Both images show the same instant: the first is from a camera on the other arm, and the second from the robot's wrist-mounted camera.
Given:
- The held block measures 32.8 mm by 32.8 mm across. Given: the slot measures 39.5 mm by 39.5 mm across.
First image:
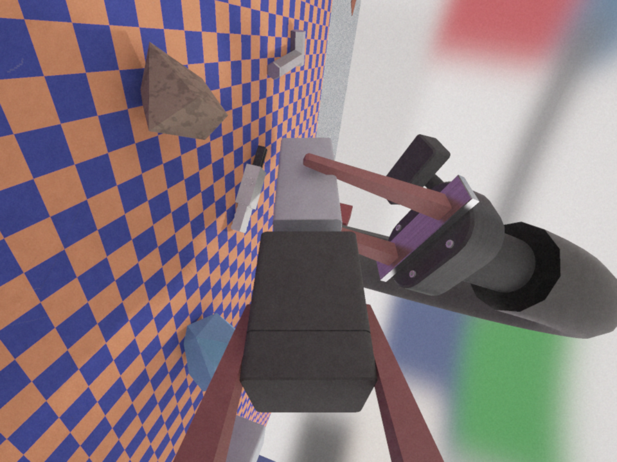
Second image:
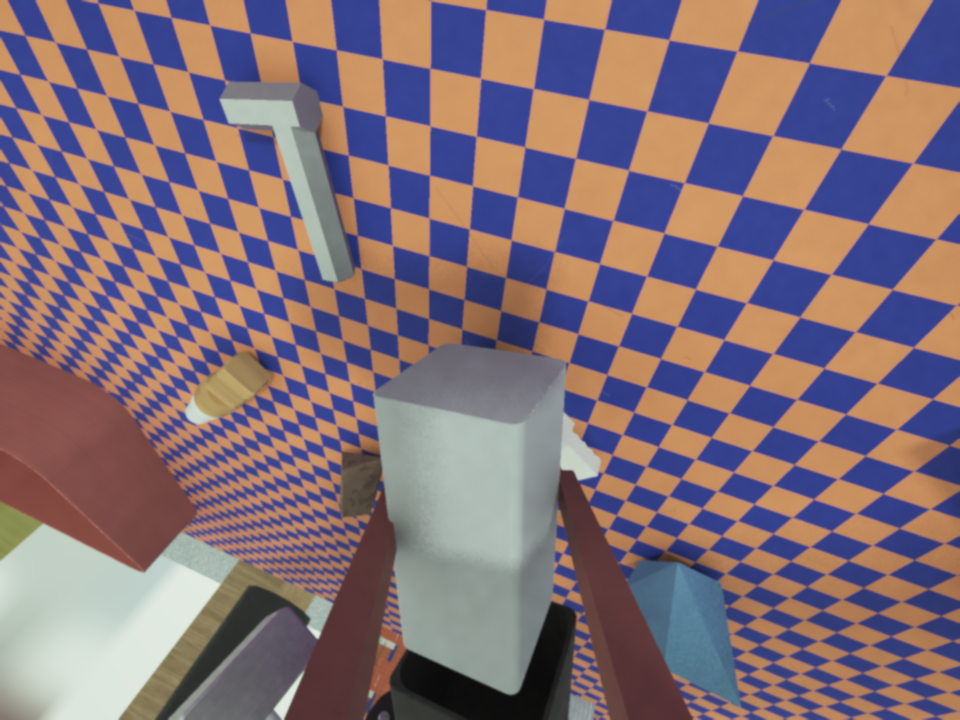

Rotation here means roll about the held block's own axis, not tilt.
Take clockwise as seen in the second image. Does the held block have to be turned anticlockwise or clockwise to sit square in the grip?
anticlockwise
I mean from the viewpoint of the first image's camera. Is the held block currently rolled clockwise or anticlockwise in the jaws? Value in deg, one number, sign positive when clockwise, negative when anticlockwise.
-25
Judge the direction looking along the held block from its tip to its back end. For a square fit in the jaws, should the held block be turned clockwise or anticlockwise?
clockwise
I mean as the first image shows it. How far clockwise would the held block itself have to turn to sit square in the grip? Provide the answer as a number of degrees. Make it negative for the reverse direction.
25
